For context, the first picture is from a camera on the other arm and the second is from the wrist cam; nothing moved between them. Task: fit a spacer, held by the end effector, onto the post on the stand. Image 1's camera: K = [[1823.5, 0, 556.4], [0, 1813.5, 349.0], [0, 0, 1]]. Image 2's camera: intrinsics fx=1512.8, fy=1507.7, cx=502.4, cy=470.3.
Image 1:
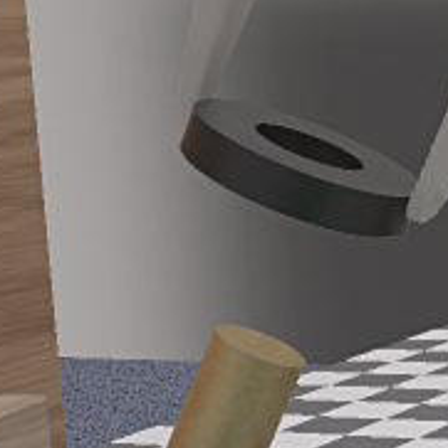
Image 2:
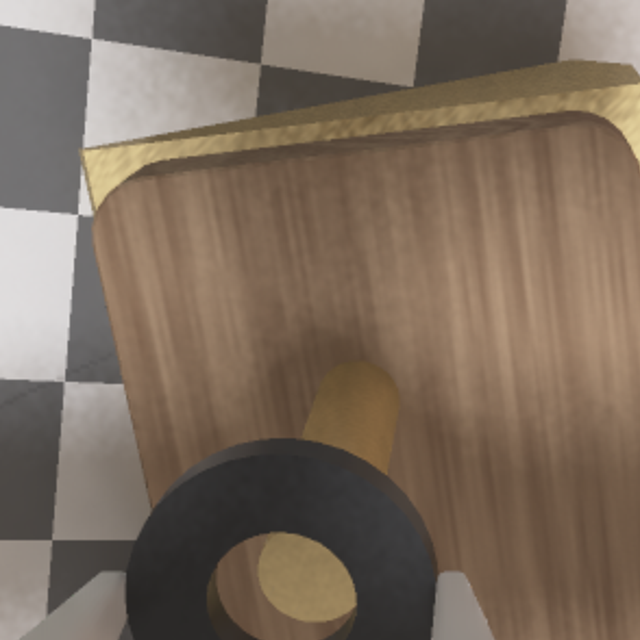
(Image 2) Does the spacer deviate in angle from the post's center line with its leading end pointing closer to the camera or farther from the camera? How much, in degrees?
farther, 4°
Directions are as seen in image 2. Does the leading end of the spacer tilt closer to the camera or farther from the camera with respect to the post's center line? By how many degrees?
farther, 4°
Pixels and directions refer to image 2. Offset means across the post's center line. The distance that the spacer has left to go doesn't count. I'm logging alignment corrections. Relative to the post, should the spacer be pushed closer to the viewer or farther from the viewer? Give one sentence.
It should be pushed farther from the viewer.
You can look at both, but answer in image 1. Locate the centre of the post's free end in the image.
(260, 345)
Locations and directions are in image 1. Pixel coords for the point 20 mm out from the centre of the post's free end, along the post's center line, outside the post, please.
(326, 187)
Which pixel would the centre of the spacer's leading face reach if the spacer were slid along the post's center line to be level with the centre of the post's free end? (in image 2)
(314, 492)
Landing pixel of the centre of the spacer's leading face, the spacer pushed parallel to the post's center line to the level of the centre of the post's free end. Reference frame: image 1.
(226, 352)
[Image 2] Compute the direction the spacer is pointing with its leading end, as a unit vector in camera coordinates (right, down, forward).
[-0.02, -0.30, 0.95]
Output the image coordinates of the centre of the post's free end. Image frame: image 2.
(313, 573)
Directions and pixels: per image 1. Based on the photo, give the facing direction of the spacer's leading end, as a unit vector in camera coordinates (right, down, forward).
[-0.38, 0.89, 0.26]
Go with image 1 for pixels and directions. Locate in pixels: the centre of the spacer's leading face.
(294, 188)
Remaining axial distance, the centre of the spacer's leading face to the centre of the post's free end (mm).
20 mm
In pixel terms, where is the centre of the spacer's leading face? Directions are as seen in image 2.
(288, 580)
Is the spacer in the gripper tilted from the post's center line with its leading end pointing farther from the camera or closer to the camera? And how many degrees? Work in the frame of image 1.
farther, 3°
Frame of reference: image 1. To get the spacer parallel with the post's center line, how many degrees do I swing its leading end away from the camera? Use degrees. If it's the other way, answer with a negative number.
-3
